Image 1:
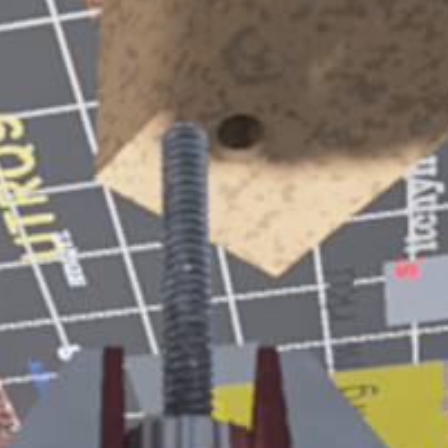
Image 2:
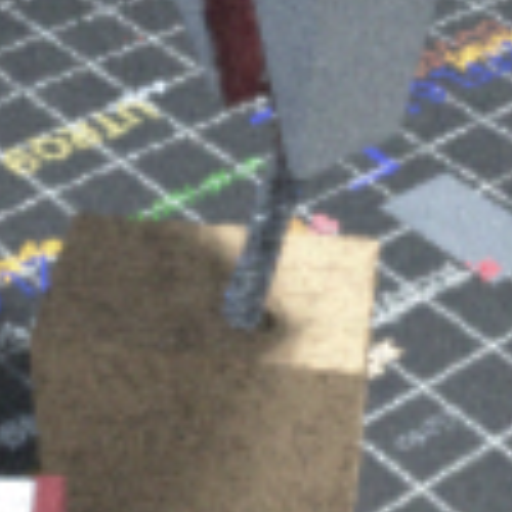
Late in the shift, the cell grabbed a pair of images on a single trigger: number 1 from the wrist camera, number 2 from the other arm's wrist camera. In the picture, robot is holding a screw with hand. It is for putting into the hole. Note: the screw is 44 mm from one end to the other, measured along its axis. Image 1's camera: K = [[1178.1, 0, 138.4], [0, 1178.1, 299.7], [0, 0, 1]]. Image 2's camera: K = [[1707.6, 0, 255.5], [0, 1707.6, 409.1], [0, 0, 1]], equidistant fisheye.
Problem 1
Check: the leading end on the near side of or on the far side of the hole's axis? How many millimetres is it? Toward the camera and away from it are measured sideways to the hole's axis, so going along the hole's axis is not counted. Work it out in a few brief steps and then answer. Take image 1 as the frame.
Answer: Image 1: leading end at (183, 135), hole at (240, 139)
Image 2: leading end at (240, 318), hole at (257, 312)
Let g be the gap along the axis, d the offset away from image 1's camera, and s the offset to the right in image 1
s ≈ -7.1 mm
In image 1 it looks -1.2 mm out along the axis: 0.66 g + 0.75 d + 0.03 s = -1.2
In image 2 it looks -2.4 mm across the axis (right is positive): 0.82 d - 0.58 s = -2.4
Solving: g = 7.5 mm, d = -7.9 mm
=> 7.9 mm to the near side
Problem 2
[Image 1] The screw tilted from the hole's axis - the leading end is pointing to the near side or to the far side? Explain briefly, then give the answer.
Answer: Leading end at (183, 135)
30 mm back along its center line: (187, 363)
If it were straight, that would be at (190, 324)
The difference has a component of 46.9 px to the far side
At about 5.78 px/mm, that's 46.9 / 5.78 = 8.1 mm
Its tail end leans asin(8.1 / 30) = 16° that way, so its leading end points to the near side
=> Near side
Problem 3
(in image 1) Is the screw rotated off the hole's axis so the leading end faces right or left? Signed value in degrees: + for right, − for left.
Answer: +2
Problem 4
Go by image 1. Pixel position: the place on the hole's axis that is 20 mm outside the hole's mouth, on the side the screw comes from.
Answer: (249, 251)
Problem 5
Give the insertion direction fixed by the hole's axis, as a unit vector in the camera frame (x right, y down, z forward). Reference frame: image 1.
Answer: [0.00, -0.76, 0.65]
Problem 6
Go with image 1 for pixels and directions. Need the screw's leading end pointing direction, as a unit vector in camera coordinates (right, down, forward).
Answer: [0.00, -0.91, 0.42]
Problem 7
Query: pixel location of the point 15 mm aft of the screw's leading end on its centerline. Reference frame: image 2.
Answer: (267, 232)
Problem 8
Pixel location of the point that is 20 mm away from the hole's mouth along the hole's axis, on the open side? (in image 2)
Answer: (259, 208)
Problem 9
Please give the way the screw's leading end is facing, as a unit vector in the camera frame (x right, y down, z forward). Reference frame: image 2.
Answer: [-0.26, 0.79, 0.56]
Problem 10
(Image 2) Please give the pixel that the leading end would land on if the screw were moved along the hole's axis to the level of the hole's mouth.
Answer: (239, 356)
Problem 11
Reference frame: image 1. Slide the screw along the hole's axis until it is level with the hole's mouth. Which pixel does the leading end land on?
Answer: (182, 95)
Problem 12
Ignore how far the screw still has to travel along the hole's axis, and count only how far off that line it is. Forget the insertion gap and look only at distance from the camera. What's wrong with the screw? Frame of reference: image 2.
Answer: Too close to the camera.
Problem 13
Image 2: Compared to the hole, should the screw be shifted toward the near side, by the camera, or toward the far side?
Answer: Toward the far side, 10.4 mm.
